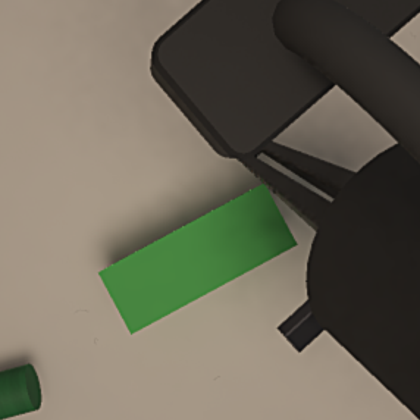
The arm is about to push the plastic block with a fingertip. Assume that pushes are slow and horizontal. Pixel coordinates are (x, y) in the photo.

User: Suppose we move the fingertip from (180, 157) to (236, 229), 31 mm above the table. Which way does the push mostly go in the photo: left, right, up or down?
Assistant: down

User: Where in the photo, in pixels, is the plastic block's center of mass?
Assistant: (196, 256)

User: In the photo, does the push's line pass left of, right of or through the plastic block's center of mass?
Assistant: Right of it

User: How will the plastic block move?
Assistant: It slides, and turns clockwise by about 25° (seen from above).
